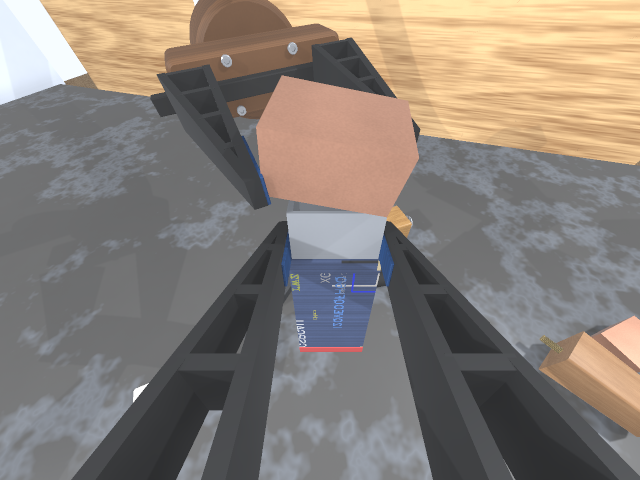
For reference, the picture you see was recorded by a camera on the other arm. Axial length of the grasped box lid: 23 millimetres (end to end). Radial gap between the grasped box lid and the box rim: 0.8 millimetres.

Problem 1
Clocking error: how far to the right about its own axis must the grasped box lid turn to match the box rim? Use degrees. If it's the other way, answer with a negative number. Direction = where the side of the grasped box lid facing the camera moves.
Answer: 5

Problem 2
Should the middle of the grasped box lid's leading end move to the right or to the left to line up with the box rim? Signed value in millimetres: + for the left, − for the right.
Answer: -2.4

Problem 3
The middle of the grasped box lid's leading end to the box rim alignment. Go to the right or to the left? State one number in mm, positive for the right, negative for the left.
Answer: 2.4

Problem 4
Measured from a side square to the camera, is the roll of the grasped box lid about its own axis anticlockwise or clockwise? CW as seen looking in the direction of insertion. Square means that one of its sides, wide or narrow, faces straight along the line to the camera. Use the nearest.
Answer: Anticlockwise

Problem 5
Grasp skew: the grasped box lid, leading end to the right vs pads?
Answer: No

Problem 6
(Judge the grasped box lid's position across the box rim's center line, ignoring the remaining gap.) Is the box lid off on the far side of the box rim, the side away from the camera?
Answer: No

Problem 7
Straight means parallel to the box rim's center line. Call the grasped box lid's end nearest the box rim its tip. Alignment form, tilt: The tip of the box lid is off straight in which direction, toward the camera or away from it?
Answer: The tip is off straight by 14° away from the camera.

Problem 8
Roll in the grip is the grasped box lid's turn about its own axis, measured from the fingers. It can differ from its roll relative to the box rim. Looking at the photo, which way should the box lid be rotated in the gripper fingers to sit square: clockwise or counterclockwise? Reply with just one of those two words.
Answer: counterclockwise

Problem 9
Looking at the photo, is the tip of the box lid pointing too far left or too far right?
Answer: It's pointing too far left.

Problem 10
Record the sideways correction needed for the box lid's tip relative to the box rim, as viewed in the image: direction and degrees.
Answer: Right, 8°

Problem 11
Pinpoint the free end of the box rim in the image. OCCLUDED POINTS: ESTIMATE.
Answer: (335, 195)

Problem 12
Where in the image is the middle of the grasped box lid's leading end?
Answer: (329, 176)

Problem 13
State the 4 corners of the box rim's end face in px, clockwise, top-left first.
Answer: (292, 179), (376, 179), (387, 213), (286, 213)

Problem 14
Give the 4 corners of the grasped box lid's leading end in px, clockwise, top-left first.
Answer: (282, 142), (383, 161), (386, 217), (262, 196)

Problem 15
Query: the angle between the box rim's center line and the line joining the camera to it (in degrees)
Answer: 59°

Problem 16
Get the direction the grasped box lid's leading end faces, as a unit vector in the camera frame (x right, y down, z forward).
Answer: [-0.13, 0.56, 0.82]

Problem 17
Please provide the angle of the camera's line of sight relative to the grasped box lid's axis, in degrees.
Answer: 50°

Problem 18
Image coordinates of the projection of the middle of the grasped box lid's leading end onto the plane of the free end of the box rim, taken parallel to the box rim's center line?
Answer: (329, 196)

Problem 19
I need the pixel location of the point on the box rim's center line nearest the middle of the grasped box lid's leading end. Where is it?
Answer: (336, 175)
